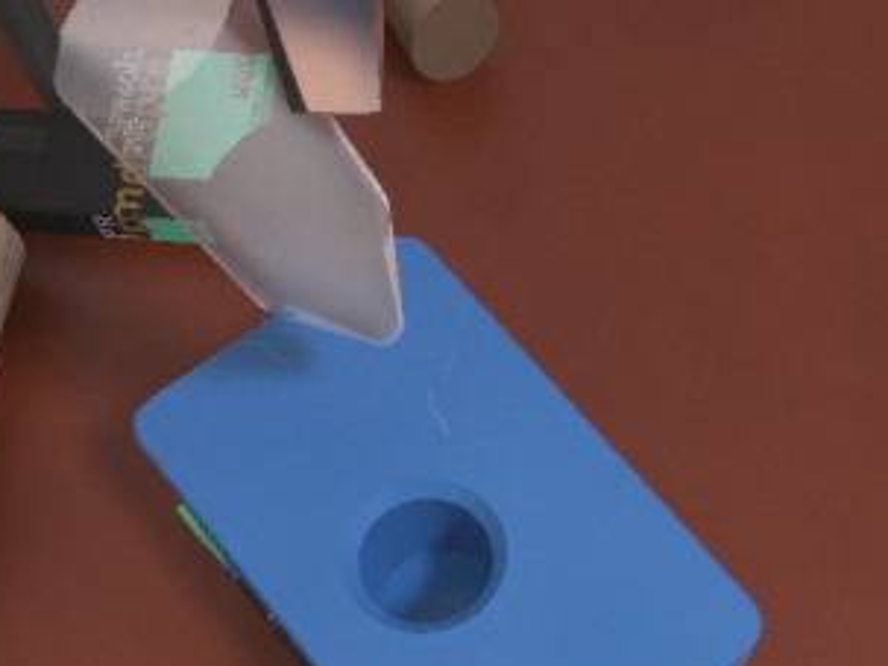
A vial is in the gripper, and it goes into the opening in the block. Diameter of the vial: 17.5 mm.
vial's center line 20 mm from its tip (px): [292, 214]
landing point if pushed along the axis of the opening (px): [413, 432]
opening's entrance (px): [424, 554]
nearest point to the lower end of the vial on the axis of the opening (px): [397, 469]
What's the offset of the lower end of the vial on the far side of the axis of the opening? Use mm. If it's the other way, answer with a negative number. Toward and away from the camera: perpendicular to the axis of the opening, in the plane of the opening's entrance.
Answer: 17.7
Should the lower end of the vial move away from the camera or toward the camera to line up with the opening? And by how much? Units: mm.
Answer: 17.7 mm toward
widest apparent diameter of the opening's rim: 137 px
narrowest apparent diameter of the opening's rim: 125 px
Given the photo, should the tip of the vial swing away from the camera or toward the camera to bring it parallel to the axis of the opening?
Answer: away
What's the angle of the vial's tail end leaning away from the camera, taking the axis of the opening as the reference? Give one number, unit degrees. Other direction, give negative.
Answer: 7
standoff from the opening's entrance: 23.9 mm
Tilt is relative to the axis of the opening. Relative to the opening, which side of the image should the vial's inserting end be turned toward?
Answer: Left
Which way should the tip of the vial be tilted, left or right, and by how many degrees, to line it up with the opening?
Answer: Left, 18 degrees
